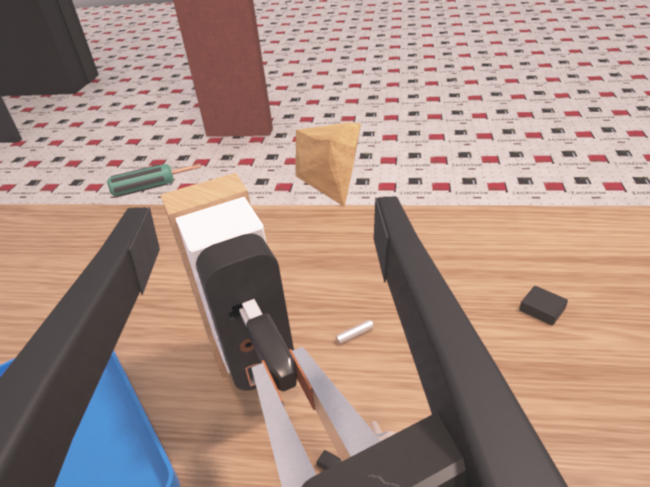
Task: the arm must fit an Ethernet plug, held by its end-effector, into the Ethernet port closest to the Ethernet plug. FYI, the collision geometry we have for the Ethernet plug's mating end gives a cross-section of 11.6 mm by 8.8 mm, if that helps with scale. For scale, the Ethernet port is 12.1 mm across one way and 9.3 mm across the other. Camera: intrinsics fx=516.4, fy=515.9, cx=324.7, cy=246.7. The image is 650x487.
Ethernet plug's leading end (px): [249, 308]
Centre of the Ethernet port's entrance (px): [239, 312]
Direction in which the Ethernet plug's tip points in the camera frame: [-0.43, -0.54, 0.73]
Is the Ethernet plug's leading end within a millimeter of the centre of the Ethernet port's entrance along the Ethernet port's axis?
Yes
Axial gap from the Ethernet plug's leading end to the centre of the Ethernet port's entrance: 0 mm
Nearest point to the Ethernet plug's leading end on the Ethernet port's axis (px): [240, 312]
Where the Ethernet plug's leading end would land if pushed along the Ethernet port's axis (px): [249, 308]
